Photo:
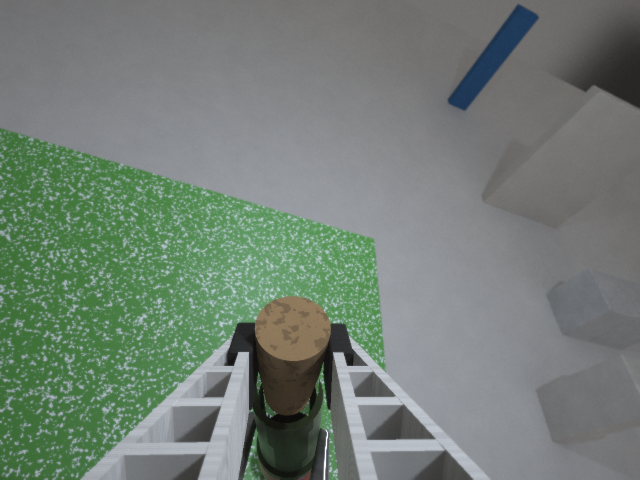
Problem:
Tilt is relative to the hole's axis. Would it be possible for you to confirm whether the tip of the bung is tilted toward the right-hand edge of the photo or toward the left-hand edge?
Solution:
It is tilted toward the left-hand edge.
